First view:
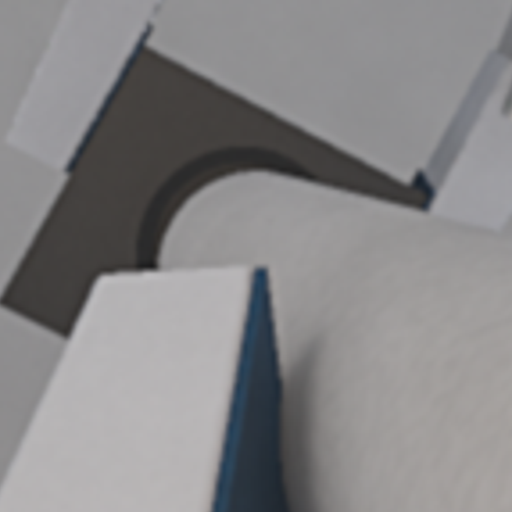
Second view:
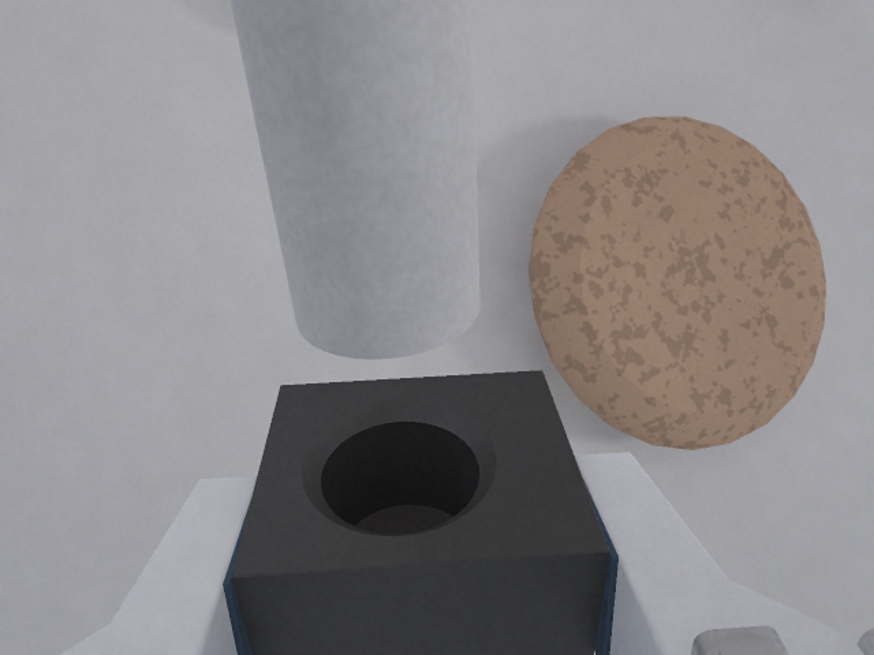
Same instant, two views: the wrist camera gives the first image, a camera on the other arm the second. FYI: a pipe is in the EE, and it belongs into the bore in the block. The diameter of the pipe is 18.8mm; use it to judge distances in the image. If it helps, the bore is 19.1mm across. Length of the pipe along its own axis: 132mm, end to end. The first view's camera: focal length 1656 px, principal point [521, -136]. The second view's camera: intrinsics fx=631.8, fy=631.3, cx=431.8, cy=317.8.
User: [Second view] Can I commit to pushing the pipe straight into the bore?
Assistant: Yes. It's lined up and straight, so guide it straight in.
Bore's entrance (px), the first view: [240, 249]
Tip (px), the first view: [254, 266]
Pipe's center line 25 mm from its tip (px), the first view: [287, 291]
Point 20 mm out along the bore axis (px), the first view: [253, 265]
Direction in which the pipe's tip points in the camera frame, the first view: [-0.27, 0.14, 0.95]
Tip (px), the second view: [388, 306]
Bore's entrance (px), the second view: [399, 459]
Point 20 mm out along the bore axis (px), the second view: [388, 312]
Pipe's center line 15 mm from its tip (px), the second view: [372, 163]
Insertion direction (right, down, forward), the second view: [0.03, 0.87, 0.50]
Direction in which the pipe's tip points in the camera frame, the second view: [0.06, 0.85, 0.52]
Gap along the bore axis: 20.7 mm
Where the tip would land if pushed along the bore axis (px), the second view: [399, 459]
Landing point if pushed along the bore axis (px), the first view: [240, 249]

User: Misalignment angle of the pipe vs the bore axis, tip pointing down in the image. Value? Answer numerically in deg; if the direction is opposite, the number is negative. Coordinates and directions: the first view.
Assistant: 0
